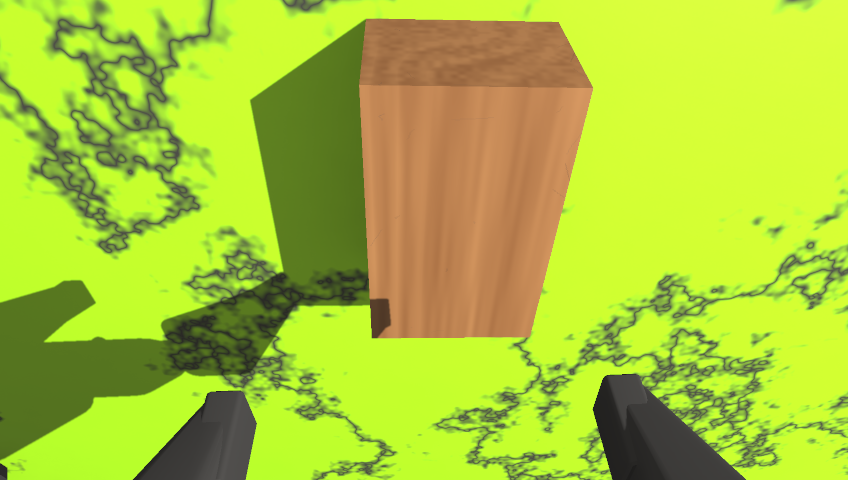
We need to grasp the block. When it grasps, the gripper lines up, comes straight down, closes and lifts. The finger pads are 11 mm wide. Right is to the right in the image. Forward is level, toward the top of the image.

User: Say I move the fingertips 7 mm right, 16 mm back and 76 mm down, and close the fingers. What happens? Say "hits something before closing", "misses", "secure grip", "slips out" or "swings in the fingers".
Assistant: secure grip
